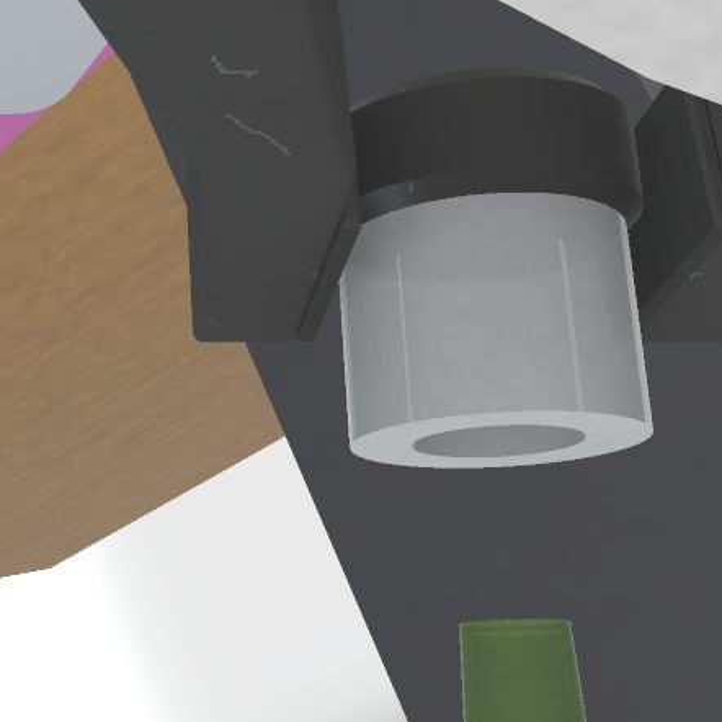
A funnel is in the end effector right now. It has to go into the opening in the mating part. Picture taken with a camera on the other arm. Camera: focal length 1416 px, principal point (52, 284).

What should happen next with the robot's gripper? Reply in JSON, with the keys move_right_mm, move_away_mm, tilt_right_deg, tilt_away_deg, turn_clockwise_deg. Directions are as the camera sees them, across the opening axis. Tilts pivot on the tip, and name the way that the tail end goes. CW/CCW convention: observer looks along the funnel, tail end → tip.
{"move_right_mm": 0.0, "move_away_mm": -0.1, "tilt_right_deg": 0, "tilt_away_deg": 0, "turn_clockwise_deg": 0}
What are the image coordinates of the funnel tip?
(514, 622)
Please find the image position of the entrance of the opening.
(497, 442)
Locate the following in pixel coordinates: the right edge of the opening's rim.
(586, 437)
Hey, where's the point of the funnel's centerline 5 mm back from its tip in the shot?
(520, 689)
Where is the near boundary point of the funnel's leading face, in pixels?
(513, 619)
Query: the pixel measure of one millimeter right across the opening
12.9
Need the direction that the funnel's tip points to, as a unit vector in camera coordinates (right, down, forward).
[-0.01, -0.95, 0.30]
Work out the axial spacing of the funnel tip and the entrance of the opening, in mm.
14.3
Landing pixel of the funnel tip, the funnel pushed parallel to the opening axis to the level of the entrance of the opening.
(496, 442)
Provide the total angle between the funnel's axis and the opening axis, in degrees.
0
